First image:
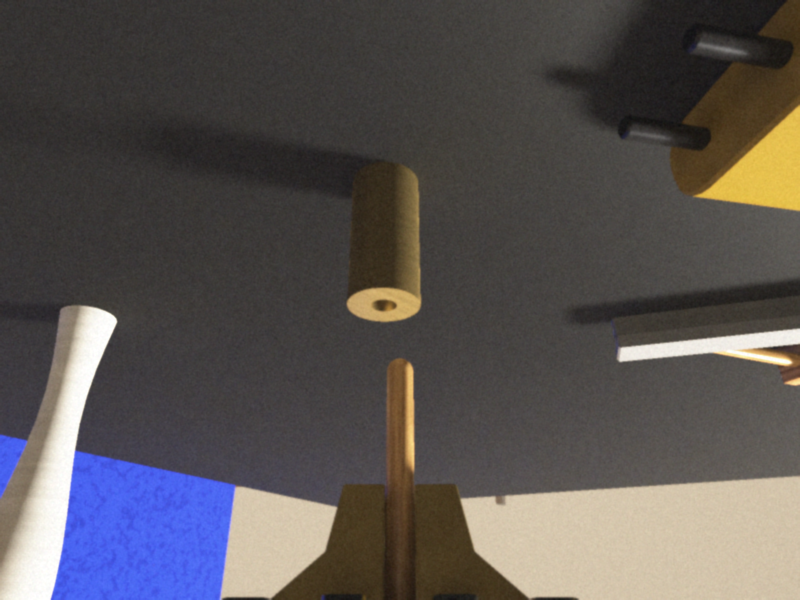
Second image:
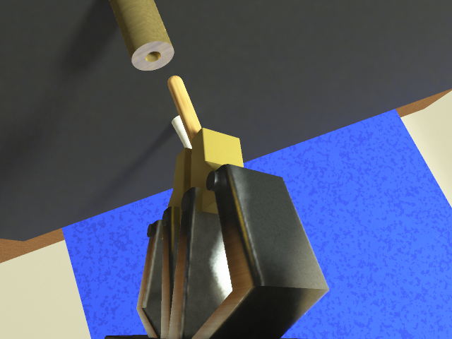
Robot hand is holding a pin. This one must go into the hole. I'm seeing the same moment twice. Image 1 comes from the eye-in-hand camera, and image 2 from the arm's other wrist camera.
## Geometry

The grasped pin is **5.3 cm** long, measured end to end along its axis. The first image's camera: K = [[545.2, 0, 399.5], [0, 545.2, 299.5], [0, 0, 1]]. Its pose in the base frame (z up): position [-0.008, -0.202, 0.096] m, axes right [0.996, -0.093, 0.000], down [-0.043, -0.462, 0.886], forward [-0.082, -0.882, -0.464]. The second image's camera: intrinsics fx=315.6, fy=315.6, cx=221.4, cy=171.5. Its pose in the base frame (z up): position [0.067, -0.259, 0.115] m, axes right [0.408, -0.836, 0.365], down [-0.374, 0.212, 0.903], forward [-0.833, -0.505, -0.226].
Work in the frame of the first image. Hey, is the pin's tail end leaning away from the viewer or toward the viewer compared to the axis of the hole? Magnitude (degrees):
0°

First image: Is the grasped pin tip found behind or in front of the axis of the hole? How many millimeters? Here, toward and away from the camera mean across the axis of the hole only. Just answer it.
behind, 2.2 mm

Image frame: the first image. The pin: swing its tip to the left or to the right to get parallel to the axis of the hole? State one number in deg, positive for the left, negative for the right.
0

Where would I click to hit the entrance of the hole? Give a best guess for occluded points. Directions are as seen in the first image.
(383, 305)

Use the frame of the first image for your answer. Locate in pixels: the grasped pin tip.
(399, 359)

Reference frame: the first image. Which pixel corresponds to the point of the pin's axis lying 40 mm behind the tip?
(399, 578)

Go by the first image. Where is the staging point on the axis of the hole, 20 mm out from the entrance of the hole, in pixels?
(382, 397)

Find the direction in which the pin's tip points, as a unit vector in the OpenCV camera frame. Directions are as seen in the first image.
[0.00, -0.89, 0.46]

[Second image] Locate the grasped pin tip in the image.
(172, 77)

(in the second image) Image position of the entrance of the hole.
(153, 56)

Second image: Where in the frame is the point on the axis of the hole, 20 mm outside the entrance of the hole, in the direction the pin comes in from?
(171, 105)

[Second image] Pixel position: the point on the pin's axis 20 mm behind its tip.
(193, 128)

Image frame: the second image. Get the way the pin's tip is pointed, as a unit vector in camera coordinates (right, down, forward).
[-0.37, -0.90, 0.23]

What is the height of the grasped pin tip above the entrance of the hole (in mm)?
11.3 mm

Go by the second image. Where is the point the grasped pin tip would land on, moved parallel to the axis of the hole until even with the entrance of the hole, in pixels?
(162, 50)

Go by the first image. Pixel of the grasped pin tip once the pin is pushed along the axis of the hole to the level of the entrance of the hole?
(399, 310)
